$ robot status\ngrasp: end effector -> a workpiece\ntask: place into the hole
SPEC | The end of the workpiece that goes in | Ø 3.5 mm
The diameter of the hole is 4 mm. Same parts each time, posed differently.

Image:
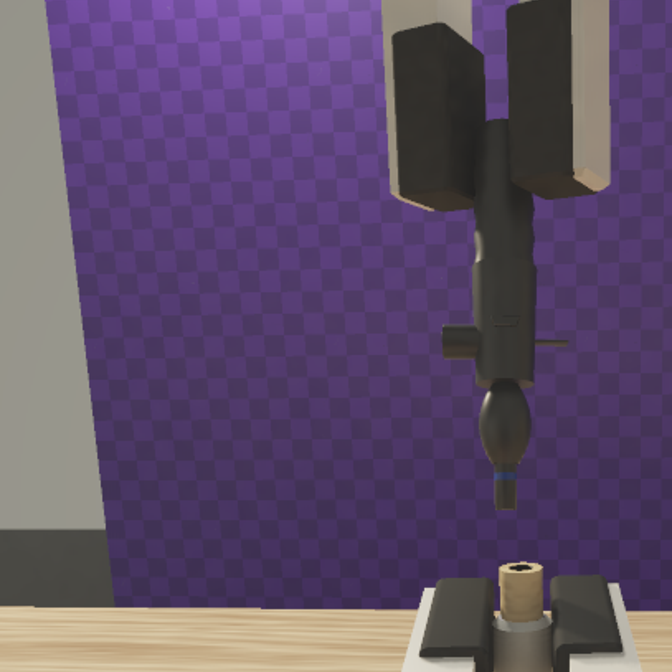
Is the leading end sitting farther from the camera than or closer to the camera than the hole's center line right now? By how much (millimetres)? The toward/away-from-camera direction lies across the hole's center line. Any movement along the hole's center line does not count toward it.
4.1 mm closer
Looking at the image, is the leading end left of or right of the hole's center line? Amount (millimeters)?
2.2 mm left

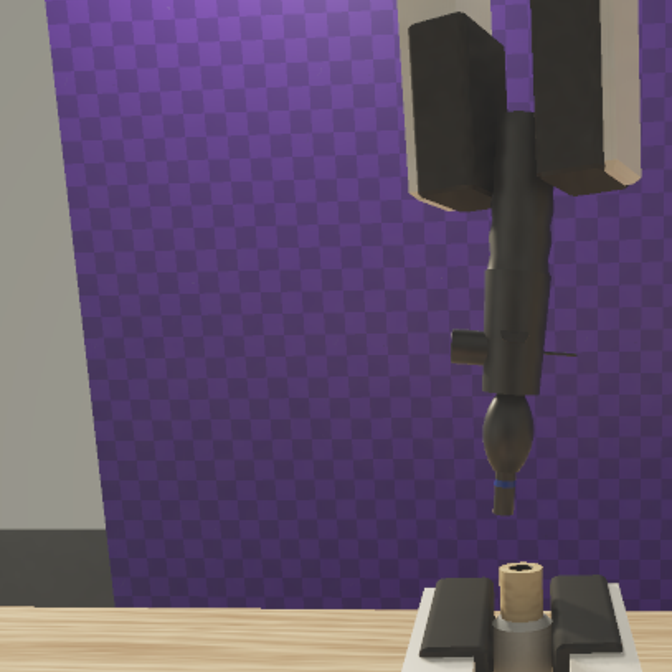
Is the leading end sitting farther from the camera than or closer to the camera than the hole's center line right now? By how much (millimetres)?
2.6 mm farther
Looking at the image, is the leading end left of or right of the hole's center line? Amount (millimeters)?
2.7 mm left

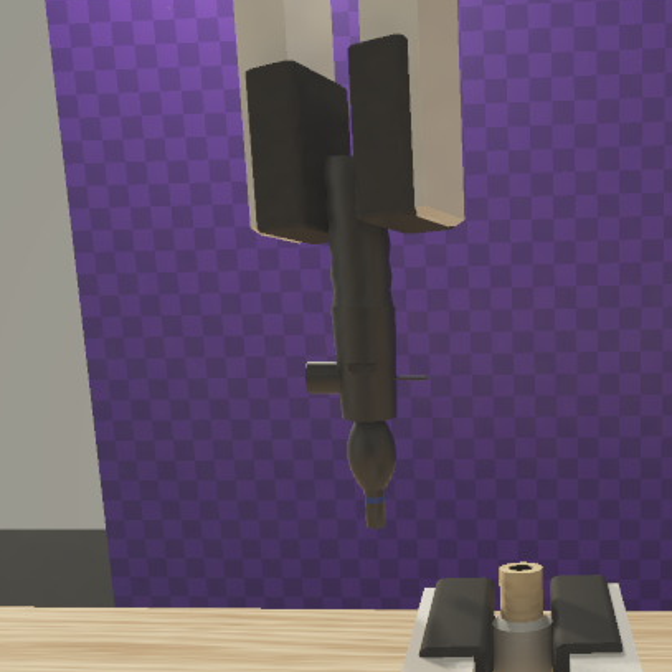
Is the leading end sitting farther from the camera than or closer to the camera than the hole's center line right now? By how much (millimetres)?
17.0 mm farther
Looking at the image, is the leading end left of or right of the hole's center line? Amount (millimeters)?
24.9 mm left

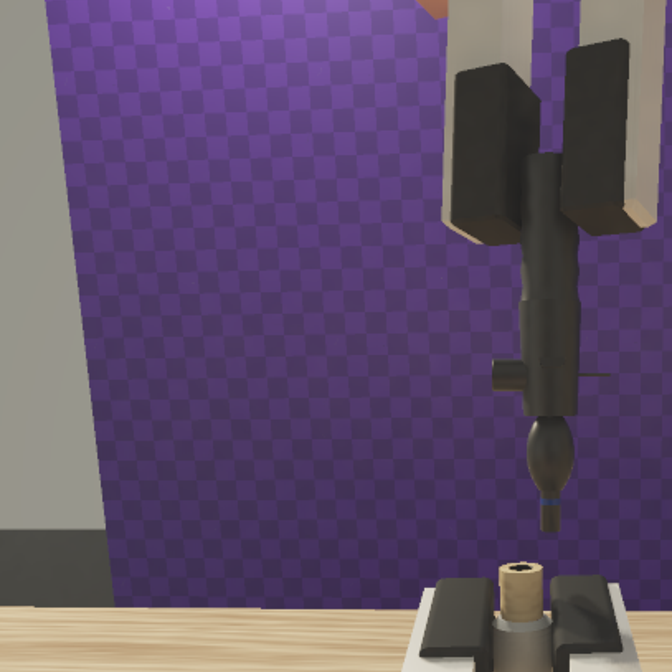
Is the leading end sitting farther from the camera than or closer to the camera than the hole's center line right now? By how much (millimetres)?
7.3 mm farther
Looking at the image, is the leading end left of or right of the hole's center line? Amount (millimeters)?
5.3 mm right

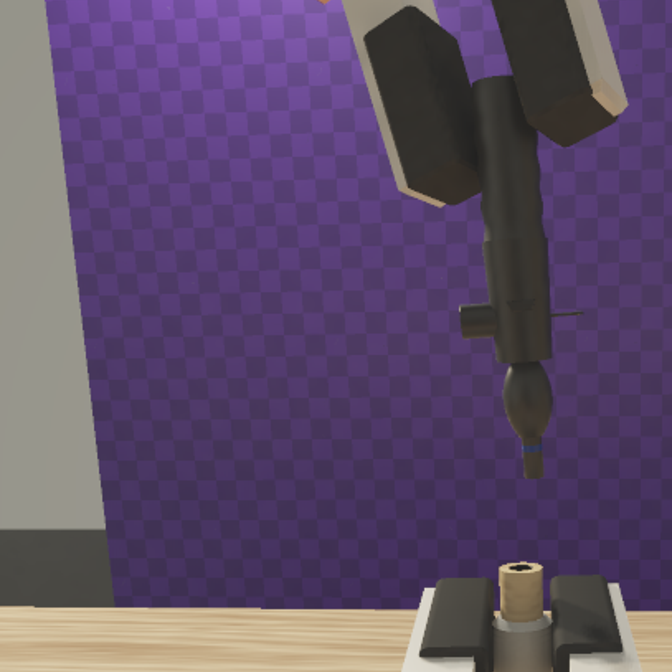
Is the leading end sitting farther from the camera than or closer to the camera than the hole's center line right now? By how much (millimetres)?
7.4 mm farther
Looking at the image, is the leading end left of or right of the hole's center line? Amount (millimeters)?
2.7 mm right

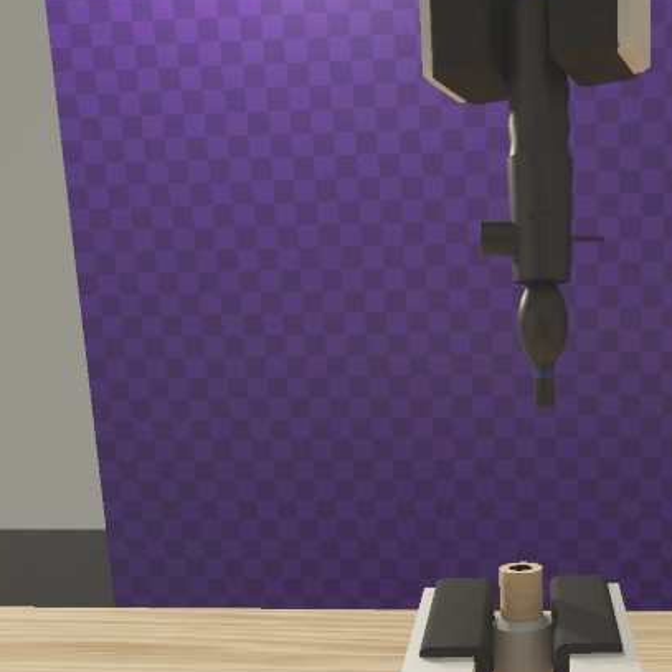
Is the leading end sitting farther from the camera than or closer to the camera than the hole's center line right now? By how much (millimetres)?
4.6 mm farther
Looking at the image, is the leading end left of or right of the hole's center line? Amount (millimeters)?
4.6 mm right

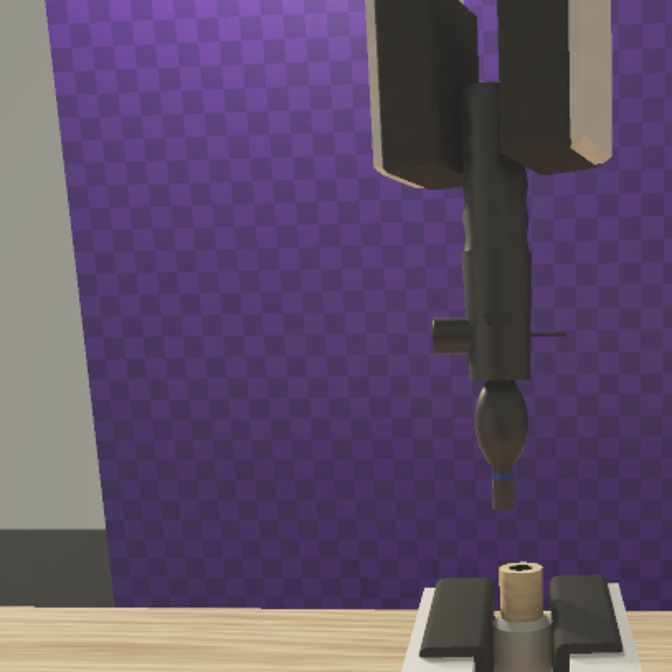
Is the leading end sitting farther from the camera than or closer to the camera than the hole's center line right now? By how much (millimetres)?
4.3 mm closer
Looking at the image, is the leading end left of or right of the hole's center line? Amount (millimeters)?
2.5 mm left

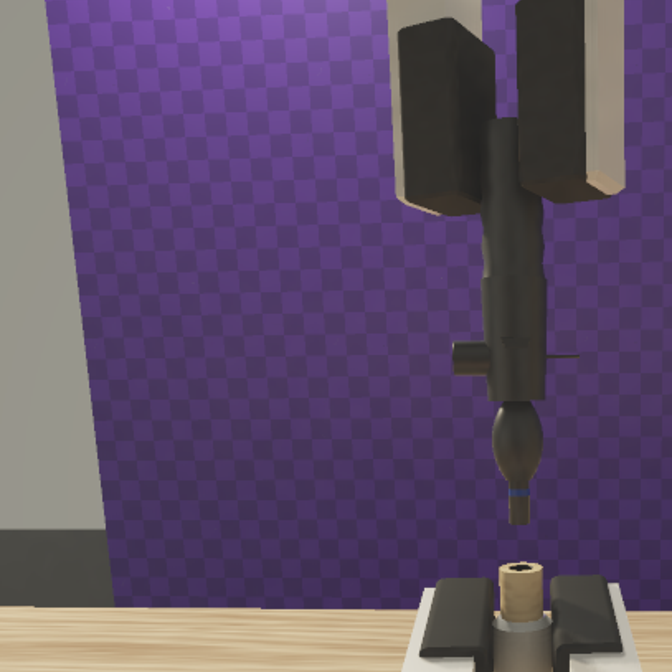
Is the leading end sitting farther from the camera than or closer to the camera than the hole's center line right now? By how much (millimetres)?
0.0 mm
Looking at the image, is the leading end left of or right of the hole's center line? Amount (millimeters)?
0.0 mm
